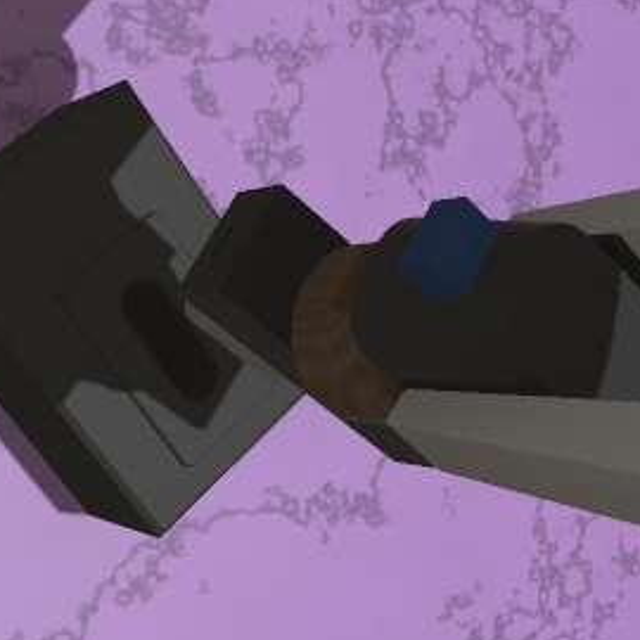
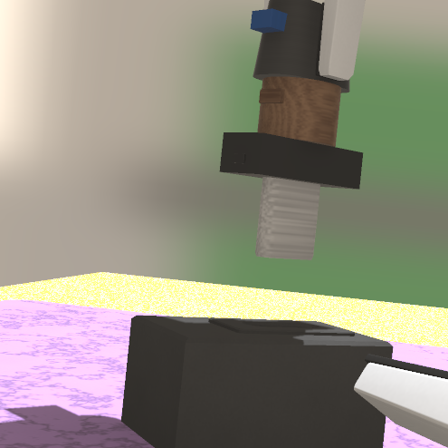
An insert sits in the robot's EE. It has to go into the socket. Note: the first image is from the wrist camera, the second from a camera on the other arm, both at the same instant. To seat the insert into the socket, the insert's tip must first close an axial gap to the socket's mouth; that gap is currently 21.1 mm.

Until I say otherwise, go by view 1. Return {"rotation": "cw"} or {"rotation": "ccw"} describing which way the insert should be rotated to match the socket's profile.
{"rotation": "cw"}

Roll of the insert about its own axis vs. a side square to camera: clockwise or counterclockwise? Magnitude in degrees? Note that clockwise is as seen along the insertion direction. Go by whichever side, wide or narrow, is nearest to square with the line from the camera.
34° clockwise

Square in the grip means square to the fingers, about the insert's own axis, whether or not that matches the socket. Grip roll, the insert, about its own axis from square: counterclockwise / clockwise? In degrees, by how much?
4° counterclockwise

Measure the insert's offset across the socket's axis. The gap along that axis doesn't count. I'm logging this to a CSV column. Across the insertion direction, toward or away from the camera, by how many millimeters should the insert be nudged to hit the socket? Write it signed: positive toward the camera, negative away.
1.1

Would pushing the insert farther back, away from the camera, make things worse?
Yes

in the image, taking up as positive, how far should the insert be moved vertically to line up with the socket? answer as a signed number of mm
-1.7 mm

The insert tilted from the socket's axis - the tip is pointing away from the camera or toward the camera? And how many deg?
0°
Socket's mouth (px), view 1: (174, 340)
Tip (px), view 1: (237, 332)
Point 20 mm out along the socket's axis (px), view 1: (228, 342)
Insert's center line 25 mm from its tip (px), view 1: (320, 332)
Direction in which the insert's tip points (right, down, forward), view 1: [-0.54, 0.00, 0.84]
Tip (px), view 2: (284, 258)
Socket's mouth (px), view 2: (282, 324)
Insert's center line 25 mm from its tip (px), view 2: (292, 180)
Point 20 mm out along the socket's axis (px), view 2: (288, 262)
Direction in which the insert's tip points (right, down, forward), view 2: [-0.10, 0.99, 0.00]
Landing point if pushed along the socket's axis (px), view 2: (277, 323)
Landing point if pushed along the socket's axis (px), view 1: (179, 331)
